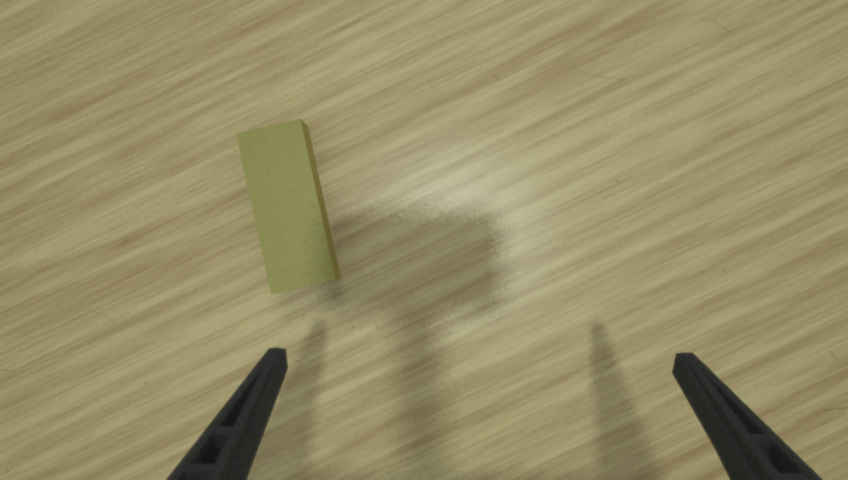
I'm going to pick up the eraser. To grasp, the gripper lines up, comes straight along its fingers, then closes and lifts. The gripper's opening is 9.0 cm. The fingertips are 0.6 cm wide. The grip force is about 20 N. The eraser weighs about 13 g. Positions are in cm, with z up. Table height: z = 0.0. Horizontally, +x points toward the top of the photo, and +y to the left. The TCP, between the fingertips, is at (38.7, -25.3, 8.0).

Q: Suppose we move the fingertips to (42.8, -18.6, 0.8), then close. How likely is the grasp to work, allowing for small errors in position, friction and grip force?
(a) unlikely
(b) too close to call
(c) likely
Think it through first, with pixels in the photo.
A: Open fingertips: (151, 205) and (404, 207)
Their height above the table: 0.8 cm
Way in: clear.
The fingers overlap it by 0.6 cm from their tips.
Width at the pads: 2.4 cm
Once gripped, the pads press on it about 10° from head-on.
Weight: about 13 g
Center of mass: (289, 207)
The pads can hold that.
Answer: c

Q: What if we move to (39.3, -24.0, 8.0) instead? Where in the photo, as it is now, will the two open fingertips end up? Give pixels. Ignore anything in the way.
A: (233, 334) and (617, 338)
